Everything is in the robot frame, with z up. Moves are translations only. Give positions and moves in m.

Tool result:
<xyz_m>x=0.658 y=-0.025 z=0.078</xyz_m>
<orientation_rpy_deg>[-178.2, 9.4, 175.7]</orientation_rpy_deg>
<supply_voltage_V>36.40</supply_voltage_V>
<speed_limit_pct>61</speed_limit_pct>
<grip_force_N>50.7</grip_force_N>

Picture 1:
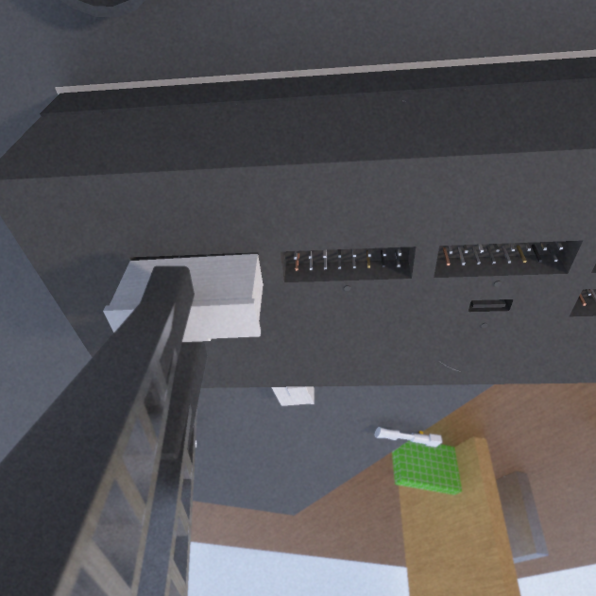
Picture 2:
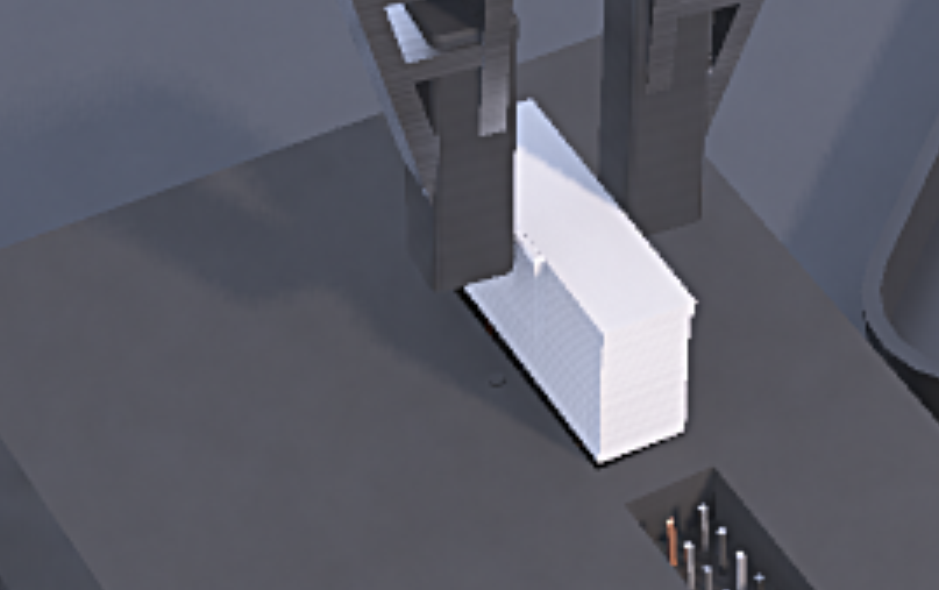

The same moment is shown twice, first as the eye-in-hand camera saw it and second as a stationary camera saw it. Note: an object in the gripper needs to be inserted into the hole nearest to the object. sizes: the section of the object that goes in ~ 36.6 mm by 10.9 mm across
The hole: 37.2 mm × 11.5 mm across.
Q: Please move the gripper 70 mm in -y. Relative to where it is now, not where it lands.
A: x=0.000 y=-0.070 z=0.000
